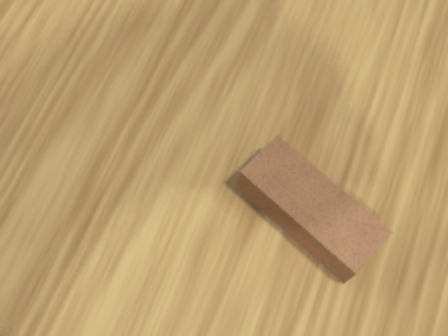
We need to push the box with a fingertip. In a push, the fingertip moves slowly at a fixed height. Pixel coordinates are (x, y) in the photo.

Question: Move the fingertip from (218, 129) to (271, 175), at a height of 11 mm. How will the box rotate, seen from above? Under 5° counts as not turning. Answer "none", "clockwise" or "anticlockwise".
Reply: none
